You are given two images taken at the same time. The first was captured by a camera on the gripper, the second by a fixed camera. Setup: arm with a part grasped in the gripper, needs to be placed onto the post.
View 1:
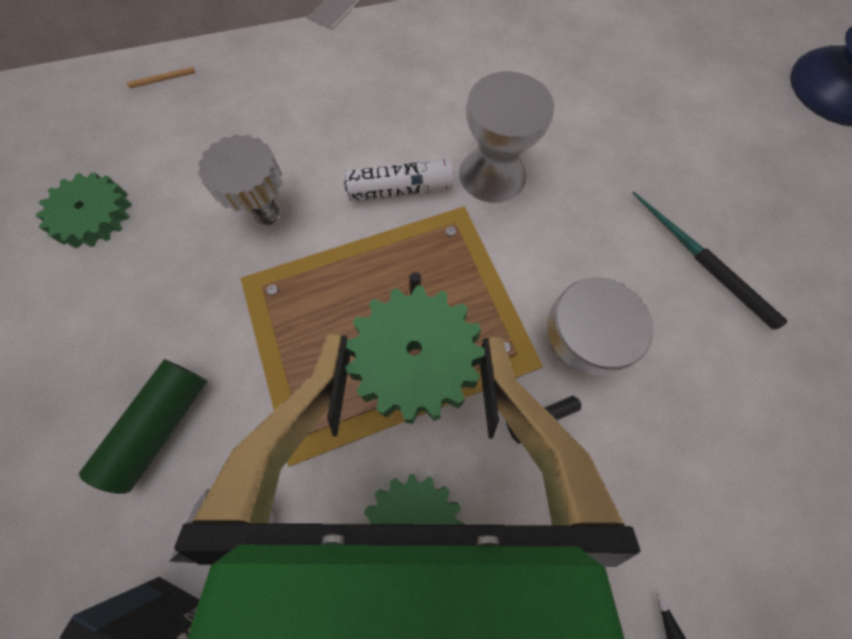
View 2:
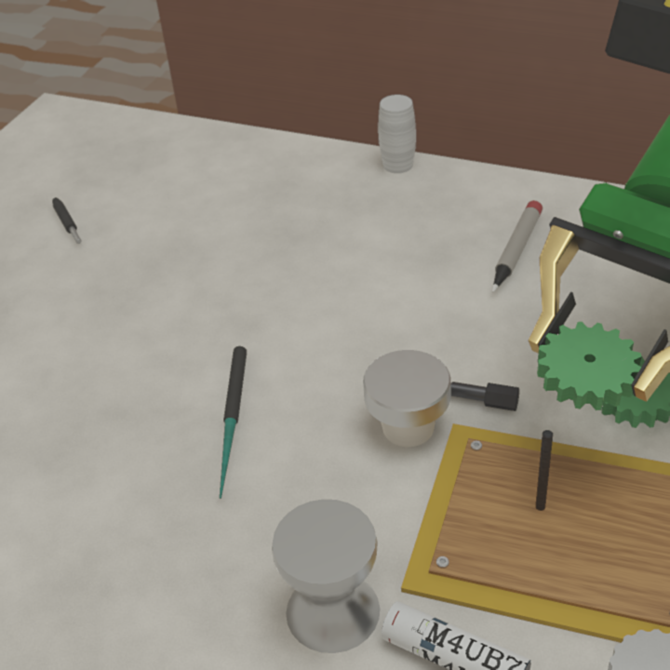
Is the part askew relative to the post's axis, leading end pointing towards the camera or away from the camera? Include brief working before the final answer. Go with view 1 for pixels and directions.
Leading end at (415, 356)
10 mm back along its center line: (414, 347)
If it were straight, that would be at (415, 349)
The difference has a component of 1.8 px away from the camera
At about 2.84 px/mm, that's 1.8 / 2.84 = 0.6 mm
Its upper end leans asin(0.6 / 10) = 3° that way, so its leading end points towards the camera
So: towards
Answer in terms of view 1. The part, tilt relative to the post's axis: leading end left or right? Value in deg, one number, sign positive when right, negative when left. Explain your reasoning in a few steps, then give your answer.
Leading end at (415, 356)
10 mm back along its center line: (414, 347)
If it were straight, that would be at (415, 349)
The difference has a component of 1.5 px left
At about 2.94 px/mm, that's 1.5 / 2.94 = 0.5 mm
Its upper end leans asin(0.5 / 10) = 3° that way, so its leading end points right
So: 3
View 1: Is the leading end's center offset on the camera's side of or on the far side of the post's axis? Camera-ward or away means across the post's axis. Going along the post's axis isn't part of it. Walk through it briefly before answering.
View 1: leading end at (415, 356), post at (415, 276)
View 2: leading end at (587, 371), post at (547, 432)
Let g be the gap along the axis, d the offset away from view 1's camera, and s the offset to the right in view 1
s ≈ -0.4 mm
In view 1 it looks -28.8 mm out along the axis: 0.43 g + 0.9 d = -28.8
In view 2 it looks 31.2 mm out along the axis: 0.68 g - 0.67 d + 0.31 s = 31.2
Solving: g = 9.9 mm, d = -36.7 mm
So: camera's side
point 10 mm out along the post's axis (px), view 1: (414, 265)
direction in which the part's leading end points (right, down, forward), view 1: [0.03, 0.39, 0.92]
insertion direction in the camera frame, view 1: [-0.02, 0.33, 0.94]
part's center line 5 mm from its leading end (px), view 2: (588, 364)
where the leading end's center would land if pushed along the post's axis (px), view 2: (585, 386)
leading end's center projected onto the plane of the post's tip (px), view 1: (415, 362)
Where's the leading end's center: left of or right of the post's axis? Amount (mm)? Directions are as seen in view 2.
right, 14.9 mm
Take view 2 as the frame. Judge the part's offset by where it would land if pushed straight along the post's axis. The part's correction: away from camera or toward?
Toward the camera.
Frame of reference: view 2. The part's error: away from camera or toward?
Away from the camera.
